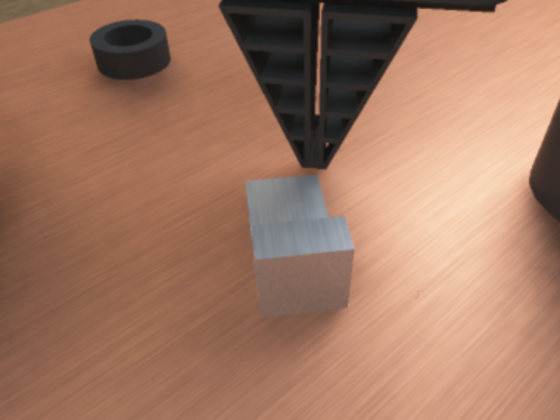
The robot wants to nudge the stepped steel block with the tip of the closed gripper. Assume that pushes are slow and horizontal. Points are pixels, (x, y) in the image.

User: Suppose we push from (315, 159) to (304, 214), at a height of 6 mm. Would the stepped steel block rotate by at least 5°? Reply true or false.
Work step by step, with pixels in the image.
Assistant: In the image, it goes mostly down.
The center of mass is at (295, 246). Projected to the push's height, it's at (295, 254).
The push's line passes through the center of mass.
Pushing down, through the center of mass, slides it with almost no turn.
Answer: false
